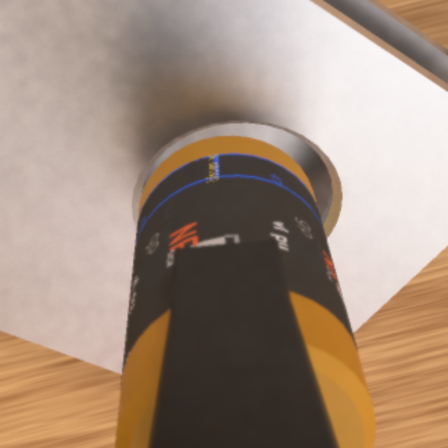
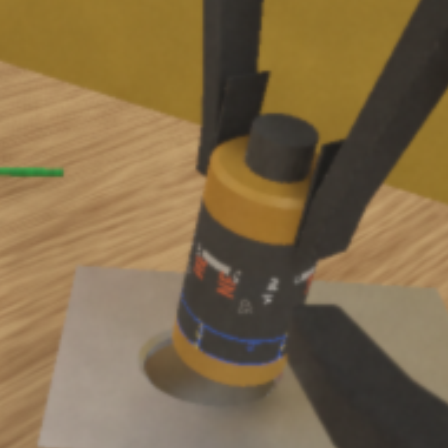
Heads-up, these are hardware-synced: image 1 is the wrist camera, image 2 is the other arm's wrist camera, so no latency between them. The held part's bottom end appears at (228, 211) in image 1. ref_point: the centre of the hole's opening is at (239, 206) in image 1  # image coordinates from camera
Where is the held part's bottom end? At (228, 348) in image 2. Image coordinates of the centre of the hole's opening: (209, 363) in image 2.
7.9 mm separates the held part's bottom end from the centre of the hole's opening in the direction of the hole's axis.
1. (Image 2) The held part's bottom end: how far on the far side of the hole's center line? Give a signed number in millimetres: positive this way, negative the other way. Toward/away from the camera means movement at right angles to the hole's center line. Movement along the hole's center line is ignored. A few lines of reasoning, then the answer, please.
Image 2: leading end at (228, 348), hole at (209, 363)
Image 1: leading end at (228, 211), hole at (239, 206)
Let g be the gap along the axis, d the offset away from image 2's camera, and s the offset to the right in image 2
s ≈ 5.7 mm
In image 2 it looks 5.2 mm out along the axis: 0.84 g + 0.54 d - 0.01 s = 5.2
In image 1 it looks -2.4 mm across the axis (right is positive): -0.69 d - 0.73 s = -2.4
Solving: g = 7.9 mm, d = -2.6 mm
Answer: -2.6
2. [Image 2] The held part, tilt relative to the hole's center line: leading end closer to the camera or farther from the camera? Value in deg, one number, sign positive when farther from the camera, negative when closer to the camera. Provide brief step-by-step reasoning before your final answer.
If it were straight, the held part would be seen about 58° from end-on
It's seen about 50° from end-on
Its back end leans 58 - 50 = 8° closer to the camera, so its leading end points farther from the camera
Answer: 8
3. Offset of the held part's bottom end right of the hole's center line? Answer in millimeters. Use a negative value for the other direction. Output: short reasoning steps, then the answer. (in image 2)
Leading end at (228, 348), hole at (209, 363)
Gap along the axis ≈ 7.9 mm
Pushed straight in, it lands at (226, 369)
Its miss has a component of 17.6 px right
Scale that way ≈ 3.1 px/mm
Offset = 17.6 / 3.1 = 5.7 mm
Answer: 5.7
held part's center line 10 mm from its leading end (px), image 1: (230, 235)
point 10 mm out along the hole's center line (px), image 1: (241, 236)
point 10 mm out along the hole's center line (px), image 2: (211, 337)
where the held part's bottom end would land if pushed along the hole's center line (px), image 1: (226, 187)
